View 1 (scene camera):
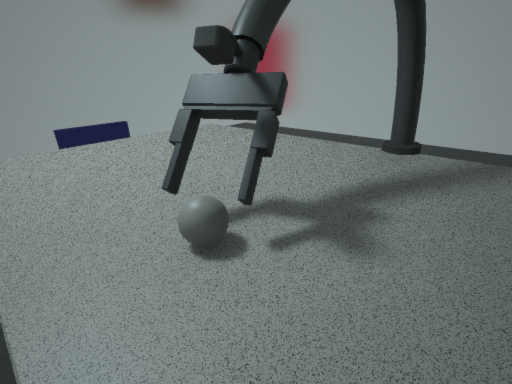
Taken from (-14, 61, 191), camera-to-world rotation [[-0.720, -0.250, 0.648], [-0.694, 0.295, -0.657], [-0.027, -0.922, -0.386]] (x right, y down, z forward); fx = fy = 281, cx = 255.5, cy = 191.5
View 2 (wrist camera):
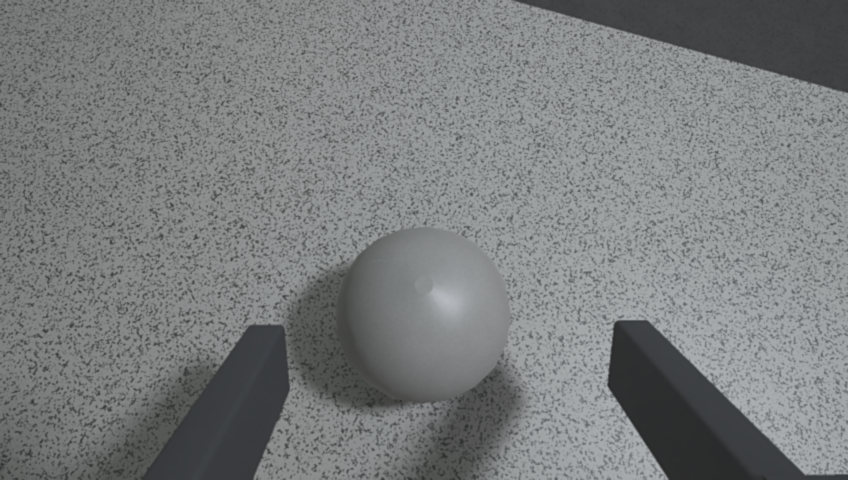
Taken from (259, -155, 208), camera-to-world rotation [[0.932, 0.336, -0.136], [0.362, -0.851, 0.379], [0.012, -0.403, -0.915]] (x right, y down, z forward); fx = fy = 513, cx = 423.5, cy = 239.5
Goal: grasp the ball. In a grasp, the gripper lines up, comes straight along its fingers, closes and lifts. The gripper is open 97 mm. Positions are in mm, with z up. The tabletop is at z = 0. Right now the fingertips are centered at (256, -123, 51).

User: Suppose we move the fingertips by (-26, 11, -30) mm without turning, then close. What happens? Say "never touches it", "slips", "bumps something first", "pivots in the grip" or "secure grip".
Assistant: secure grip

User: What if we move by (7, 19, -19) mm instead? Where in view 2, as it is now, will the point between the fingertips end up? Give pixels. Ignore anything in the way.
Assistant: (485, 321)

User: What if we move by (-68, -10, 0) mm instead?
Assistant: (235, 304)

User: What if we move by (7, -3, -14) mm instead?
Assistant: (465, 379)

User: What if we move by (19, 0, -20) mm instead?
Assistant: (499, 387)

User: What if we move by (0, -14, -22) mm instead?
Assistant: (431, 408)

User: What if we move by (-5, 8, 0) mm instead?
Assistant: (443, 324)

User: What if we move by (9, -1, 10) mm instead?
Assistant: (481, 363)

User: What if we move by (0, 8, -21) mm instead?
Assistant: (453, 346)
